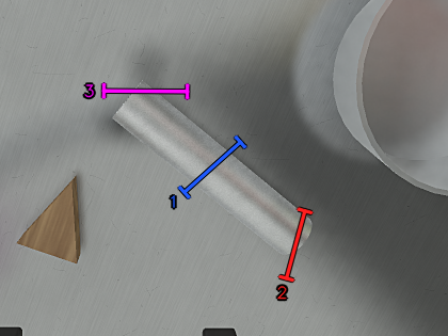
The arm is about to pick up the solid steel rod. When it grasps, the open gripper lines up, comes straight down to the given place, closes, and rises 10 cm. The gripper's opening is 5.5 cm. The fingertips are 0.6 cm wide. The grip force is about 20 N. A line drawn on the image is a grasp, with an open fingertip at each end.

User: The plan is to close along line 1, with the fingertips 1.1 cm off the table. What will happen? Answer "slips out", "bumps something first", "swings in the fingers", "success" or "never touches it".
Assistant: success
